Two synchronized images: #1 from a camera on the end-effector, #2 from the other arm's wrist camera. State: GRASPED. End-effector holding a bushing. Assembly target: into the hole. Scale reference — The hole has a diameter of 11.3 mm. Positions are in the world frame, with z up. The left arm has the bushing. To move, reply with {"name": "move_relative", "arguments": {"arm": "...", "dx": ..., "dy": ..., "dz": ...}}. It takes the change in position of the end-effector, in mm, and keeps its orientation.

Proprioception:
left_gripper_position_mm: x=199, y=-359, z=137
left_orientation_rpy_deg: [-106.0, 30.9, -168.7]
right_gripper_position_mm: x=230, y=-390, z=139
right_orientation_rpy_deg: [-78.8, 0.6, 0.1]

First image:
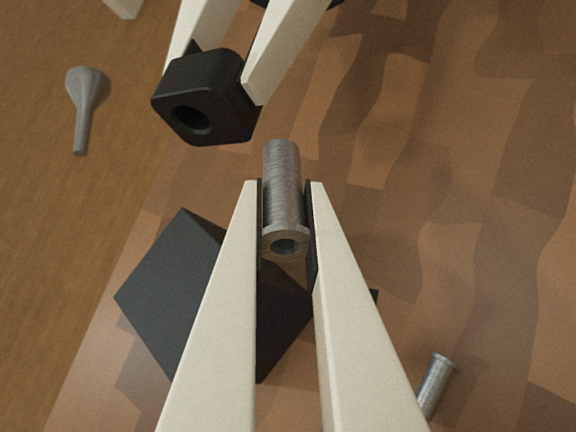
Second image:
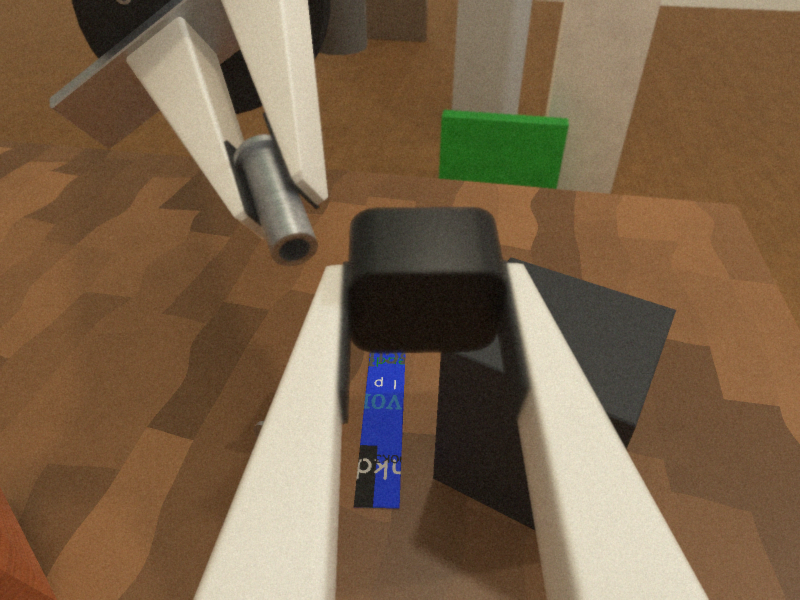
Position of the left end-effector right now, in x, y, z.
x=199, y=-359, z=137
